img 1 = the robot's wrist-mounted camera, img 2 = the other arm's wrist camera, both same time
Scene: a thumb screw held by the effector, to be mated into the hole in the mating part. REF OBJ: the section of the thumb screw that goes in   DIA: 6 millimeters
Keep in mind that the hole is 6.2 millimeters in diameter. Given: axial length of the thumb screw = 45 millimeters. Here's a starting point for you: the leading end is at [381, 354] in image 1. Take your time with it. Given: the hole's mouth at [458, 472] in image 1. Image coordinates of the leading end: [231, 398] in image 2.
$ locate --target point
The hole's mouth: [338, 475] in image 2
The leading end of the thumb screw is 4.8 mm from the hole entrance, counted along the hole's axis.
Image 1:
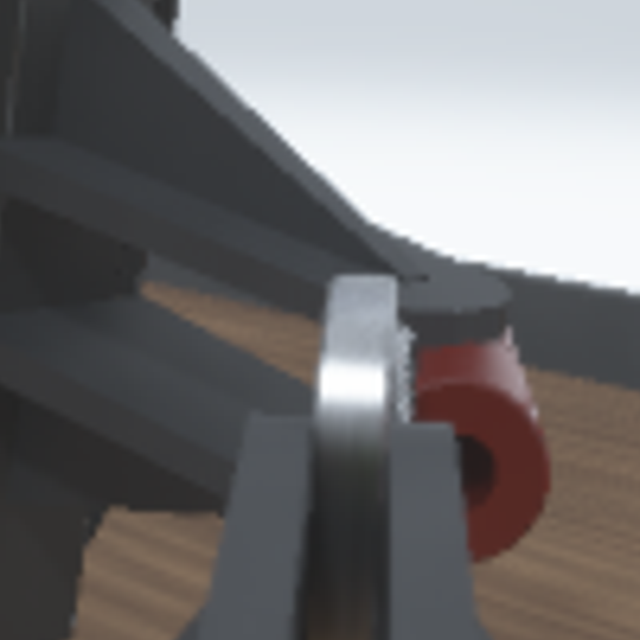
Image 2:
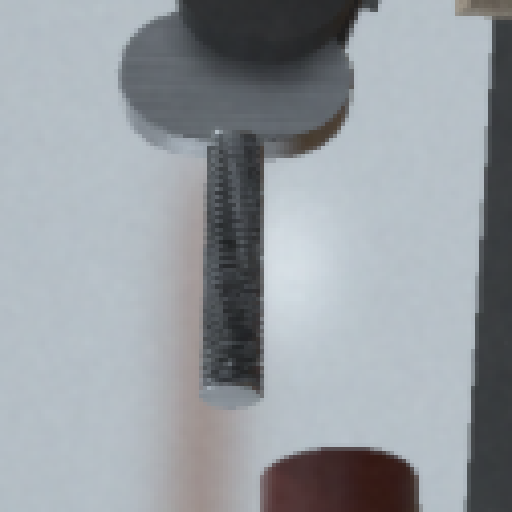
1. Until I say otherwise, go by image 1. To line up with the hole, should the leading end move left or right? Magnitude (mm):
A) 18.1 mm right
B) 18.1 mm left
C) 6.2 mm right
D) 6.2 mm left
C
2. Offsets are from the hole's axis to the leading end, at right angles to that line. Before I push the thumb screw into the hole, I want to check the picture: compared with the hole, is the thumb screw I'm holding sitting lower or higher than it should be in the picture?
higher
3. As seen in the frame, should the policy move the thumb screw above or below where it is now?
Below
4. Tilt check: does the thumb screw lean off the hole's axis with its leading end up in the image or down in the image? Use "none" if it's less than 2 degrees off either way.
none
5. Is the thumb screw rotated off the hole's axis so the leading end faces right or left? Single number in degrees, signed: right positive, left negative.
3
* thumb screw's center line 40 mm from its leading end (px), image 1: [347, 518]
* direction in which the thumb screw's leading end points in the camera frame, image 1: [0.05, 0.05, 1.00]
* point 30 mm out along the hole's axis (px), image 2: [330, 216]
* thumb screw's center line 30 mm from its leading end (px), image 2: [236, 131]
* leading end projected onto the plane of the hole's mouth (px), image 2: [230, 447]
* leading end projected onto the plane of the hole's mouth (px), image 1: [381, 340]
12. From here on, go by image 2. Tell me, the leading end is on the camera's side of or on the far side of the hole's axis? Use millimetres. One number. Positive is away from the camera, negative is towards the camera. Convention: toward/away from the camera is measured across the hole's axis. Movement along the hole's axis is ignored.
-7.2
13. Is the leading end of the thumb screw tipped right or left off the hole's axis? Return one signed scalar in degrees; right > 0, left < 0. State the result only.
0
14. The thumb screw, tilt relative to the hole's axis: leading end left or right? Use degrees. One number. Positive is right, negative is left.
0
